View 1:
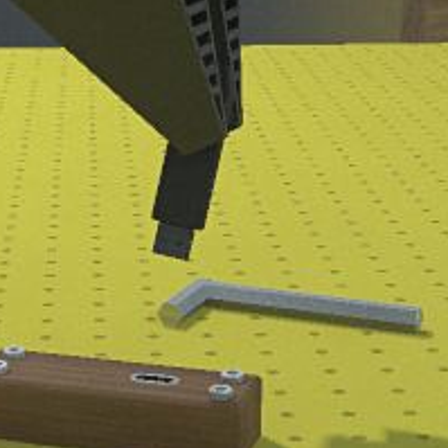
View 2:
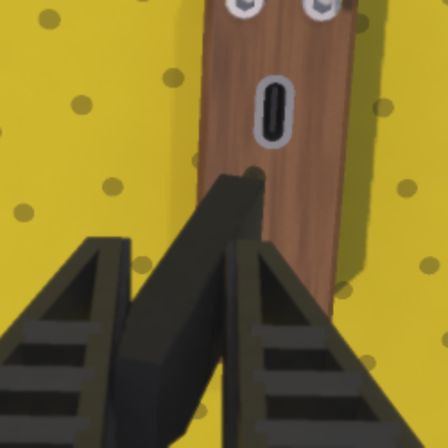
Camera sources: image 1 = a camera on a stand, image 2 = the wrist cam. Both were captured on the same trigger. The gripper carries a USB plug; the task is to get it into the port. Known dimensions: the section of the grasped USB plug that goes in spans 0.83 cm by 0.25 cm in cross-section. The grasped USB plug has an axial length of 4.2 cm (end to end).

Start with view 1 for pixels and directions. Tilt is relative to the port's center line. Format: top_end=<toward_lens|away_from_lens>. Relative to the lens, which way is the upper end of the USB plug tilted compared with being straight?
top_end=away_from_lens

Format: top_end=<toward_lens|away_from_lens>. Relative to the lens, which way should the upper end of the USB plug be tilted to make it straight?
top_end=toward_lens

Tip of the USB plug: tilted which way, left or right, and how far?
12° to the left

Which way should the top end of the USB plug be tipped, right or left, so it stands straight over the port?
It should be tipped left.

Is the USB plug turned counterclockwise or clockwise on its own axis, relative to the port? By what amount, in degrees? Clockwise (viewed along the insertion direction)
0°

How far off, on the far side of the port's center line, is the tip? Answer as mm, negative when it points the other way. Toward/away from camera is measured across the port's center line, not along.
+3.2

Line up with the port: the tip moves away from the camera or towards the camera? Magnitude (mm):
towards, 3.2 mm

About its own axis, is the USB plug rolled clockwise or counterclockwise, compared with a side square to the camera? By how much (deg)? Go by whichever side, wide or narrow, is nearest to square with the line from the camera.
Unclear from this view: probably between 33° clockwise and 5° clockwise. I'd look again from closer, or from another side.
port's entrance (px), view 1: (154, 378)
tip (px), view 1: (170, 256)
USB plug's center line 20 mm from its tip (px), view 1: (190, 165)
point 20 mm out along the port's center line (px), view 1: (154, 291)
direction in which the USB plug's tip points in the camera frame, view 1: [-0.21, 0.97, 0.15]
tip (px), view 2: (253, 201)
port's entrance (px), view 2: (274, 112)
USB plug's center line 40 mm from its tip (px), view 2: (144, 392)
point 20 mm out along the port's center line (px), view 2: (284, 187)
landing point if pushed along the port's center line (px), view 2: (245, 96)
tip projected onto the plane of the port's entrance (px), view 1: (169, 373)
